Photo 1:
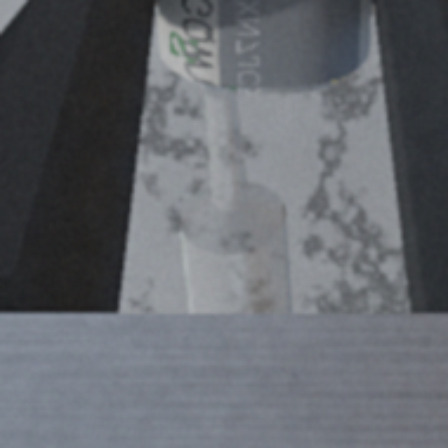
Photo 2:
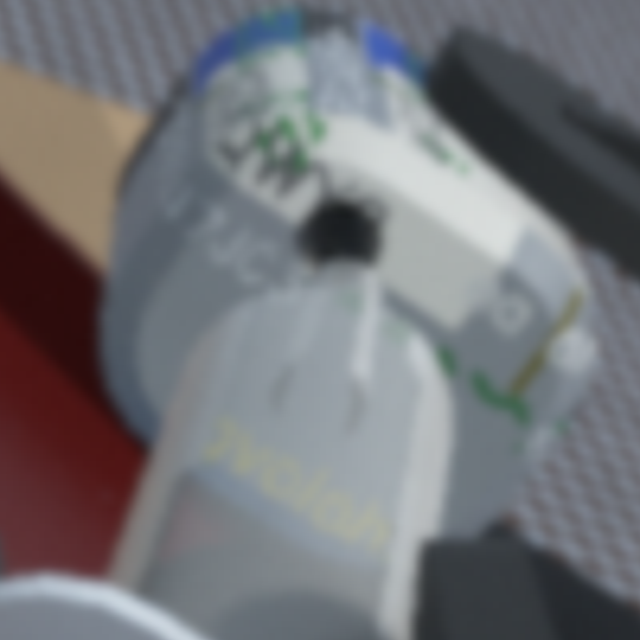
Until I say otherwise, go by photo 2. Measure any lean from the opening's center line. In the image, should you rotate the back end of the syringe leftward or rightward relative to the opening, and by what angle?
Rightward, 6.3°
